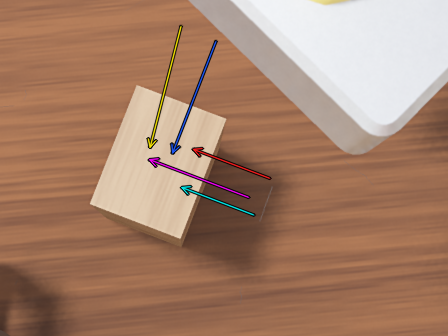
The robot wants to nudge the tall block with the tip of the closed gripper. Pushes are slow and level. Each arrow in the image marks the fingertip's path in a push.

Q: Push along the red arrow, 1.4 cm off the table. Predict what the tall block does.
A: It slides, and turns counterclockwise by about 30° (seen from above).
